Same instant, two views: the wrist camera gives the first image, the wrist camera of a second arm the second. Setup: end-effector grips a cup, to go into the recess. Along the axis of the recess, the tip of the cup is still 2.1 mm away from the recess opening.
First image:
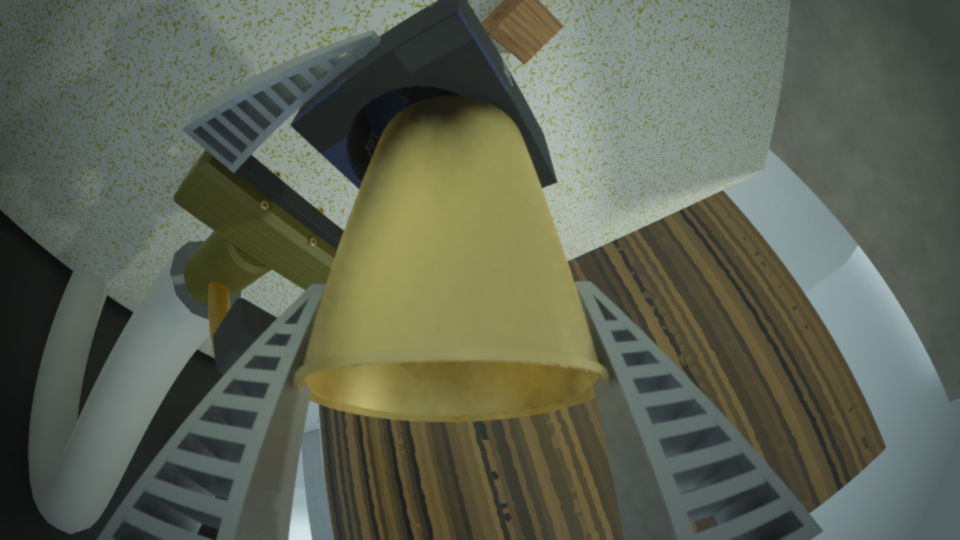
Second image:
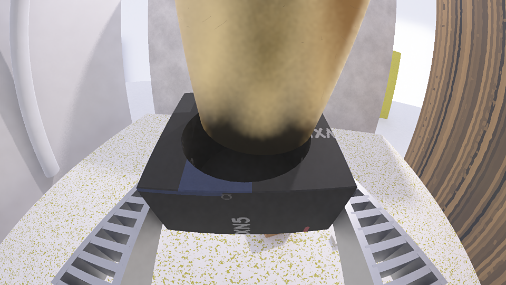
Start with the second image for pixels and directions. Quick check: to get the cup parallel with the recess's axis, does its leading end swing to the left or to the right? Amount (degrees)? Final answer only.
right, 4°

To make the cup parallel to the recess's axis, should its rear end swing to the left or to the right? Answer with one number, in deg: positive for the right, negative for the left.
-4

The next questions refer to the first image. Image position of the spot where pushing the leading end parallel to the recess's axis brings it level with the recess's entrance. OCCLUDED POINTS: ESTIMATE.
(451, 153)

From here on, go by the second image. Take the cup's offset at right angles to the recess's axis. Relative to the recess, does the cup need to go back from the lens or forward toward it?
Forward toward the lens, 9.9 mm.

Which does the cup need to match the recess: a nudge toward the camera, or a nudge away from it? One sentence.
It needs a nudge toward the camera.

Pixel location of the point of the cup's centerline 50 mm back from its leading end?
(269, 3)

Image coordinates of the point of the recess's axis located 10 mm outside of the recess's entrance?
(245, 110)

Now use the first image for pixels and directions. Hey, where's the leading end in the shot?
(451, 156)

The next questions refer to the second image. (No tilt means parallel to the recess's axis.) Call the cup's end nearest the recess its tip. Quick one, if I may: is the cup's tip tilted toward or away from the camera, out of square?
Away

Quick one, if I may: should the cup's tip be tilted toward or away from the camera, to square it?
Toward

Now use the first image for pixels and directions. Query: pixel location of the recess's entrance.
(421, 154)

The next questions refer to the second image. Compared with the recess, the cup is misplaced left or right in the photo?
Right

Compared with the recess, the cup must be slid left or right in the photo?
Left

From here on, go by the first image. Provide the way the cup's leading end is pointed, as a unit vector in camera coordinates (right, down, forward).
[-0.04, -0.86, 0.50]

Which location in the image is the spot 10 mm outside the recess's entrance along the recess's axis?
(419, 170)

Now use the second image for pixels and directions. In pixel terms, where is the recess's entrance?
(245, 129)

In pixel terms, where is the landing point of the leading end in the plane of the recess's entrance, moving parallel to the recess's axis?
(257, 117)

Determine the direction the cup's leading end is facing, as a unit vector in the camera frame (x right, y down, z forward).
[-0.07, 0.73, 0.68]

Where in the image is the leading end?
(257, 113)

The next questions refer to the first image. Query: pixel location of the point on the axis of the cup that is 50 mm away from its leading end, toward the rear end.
(450, 273)
